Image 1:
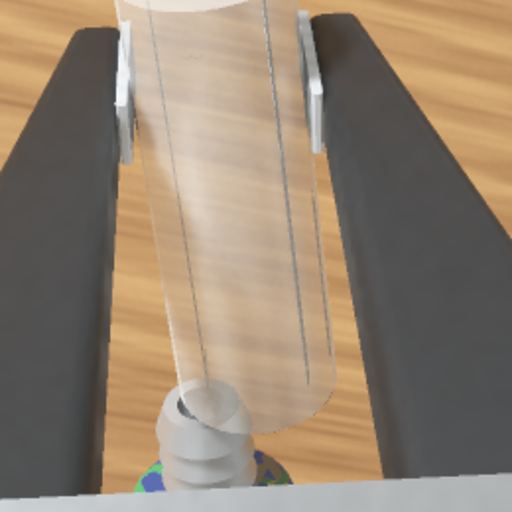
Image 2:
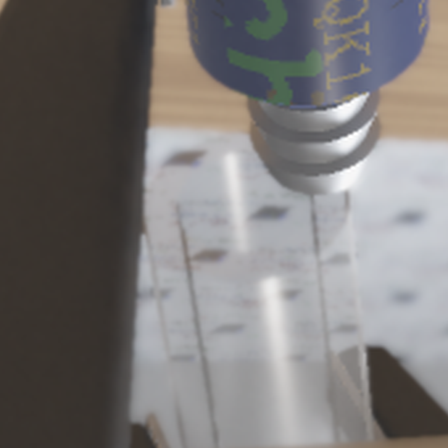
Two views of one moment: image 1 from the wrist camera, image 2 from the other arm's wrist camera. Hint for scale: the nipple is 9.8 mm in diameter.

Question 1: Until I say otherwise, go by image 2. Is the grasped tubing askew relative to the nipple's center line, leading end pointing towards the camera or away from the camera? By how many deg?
towards, 1°
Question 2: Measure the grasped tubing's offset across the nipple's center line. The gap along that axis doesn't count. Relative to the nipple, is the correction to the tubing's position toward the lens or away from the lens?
Away from the lens
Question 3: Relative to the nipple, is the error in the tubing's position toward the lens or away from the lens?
Toward the lens
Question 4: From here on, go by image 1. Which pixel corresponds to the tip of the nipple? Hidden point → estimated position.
(201, 403)
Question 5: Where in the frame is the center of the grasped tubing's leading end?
(258, 382)
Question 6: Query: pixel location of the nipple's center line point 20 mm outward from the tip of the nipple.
(182, 236)
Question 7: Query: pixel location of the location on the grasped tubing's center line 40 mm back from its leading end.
(208, 20)
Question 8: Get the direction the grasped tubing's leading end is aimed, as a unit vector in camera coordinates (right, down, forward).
[0.13, 0.89, 0.45]
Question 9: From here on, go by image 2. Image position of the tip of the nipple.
(316, 158)
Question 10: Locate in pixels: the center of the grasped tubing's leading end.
(245, 200)
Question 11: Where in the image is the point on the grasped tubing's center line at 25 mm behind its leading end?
(275, 424)
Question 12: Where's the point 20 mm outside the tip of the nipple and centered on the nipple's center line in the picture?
(328, 346)
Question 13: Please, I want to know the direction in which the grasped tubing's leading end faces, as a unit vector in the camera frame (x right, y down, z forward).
[-0.08, -0.84, -0.54]
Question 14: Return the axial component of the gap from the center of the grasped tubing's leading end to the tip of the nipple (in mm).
2.0 mm
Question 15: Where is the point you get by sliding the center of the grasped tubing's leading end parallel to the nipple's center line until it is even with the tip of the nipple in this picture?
(243, 181)
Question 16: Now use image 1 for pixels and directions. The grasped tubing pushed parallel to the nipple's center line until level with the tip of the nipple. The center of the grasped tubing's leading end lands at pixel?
(259, 397)
